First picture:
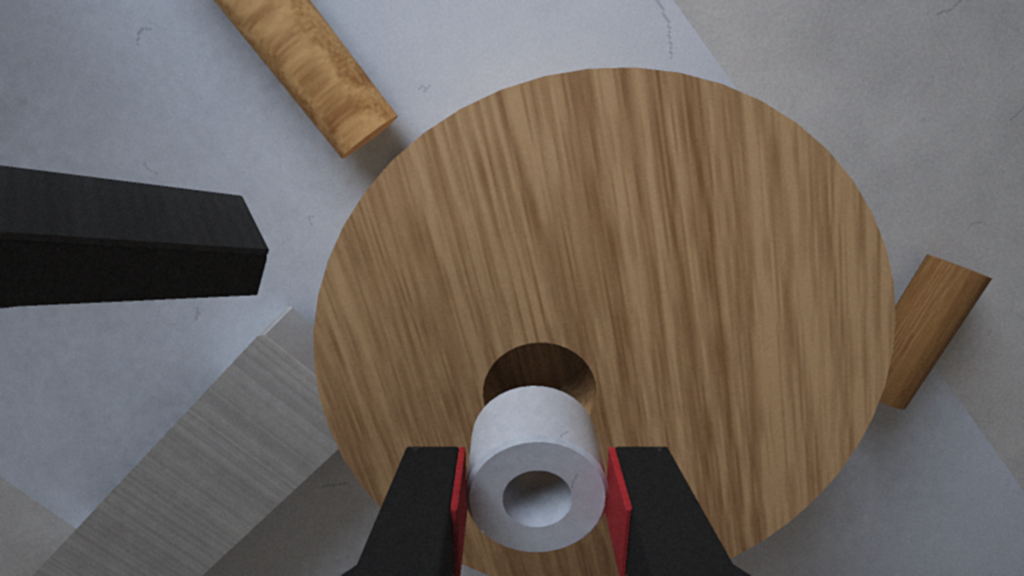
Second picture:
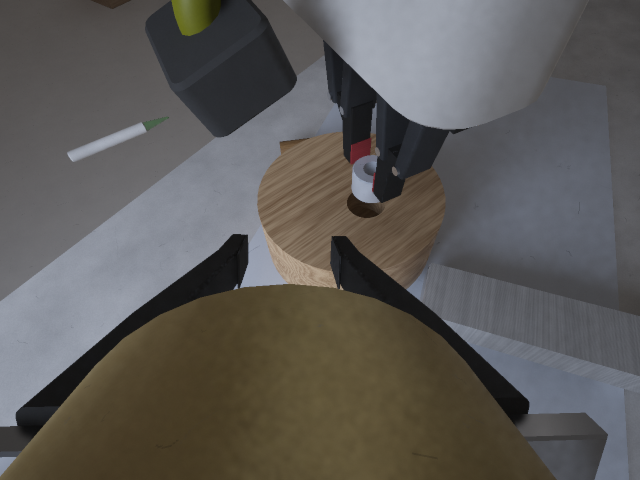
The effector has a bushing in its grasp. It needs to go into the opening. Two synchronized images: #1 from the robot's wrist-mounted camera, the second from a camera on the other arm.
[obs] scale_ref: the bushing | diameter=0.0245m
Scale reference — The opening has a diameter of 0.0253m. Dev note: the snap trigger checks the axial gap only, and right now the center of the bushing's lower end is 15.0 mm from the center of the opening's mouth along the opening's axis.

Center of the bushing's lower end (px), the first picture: (533, 440)
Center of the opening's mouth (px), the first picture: (539, 394)
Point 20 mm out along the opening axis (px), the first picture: (544, 449)
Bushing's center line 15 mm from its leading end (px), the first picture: (536, 492)
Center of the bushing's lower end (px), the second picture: (371, 188)
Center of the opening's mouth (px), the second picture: (366, 202)
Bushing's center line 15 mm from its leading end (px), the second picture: (373, 170)
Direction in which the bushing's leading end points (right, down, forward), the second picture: [0.04, 0.57, 0.82]
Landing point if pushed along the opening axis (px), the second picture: (369, 203)
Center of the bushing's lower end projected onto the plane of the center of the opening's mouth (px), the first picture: (531, 400)

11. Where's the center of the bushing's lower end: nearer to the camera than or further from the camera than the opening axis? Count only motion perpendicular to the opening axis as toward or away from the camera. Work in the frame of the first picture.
Further

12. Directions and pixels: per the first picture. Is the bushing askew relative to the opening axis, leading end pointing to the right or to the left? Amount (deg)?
0°

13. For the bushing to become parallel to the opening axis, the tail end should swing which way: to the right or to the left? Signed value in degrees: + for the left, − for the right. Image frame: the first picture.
0

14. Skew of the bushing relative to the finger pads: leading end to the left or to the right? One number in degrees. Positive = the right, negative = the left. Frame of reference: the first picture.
0
